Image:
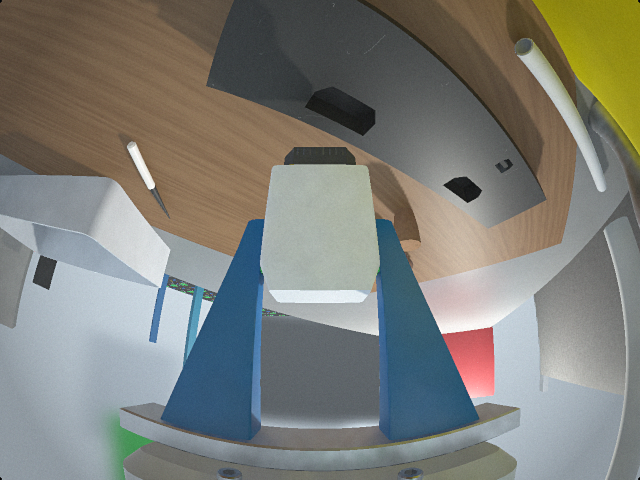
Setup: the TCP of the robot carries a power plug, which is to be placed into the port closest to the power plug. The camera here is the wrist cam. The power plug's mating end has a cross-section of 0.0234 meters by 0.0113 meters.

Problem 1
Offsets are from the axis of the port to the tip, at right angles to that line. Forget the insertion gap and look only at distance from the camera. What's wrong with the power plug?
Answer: Too far from the camera.
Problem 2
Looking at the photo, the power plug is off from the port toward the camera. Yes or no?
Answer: No
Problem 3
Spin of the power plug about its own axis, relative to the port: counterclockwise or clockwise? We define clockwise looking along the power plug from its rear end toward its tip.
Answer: counterclockwise
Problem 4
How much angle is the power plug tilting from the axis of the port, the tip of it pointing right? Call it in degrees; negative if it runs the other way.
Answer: -3.1
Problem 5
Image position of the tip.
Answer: [320, 158]
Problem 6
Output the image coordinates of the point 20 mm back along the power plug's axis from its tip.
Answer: [320, 207]
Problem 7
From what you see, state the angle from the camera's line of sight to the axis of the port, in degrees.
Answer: 34.0
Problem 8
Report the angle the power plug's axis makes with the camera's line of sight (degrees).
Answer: 45.1
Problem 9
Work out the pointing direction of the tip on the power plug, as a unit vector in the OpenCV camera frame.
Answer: [0.00, -0.90, 0.44]
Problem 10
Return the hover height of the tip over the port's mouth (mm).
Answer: 12.8
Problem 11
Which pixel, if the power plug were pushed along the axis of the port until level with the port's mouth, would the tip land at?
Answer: [321, 134]
